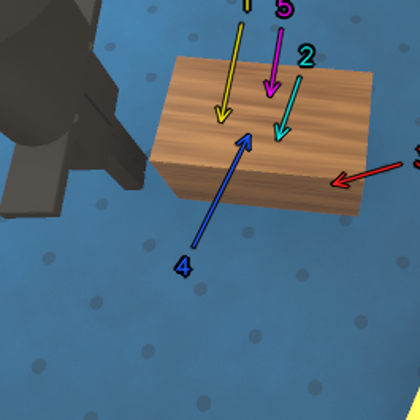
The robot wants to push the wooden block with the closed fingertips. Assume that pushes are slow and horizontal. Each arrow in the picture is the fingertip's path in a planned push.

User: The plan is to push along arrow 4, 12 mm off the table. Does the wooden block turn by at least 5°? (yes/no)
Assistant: yes
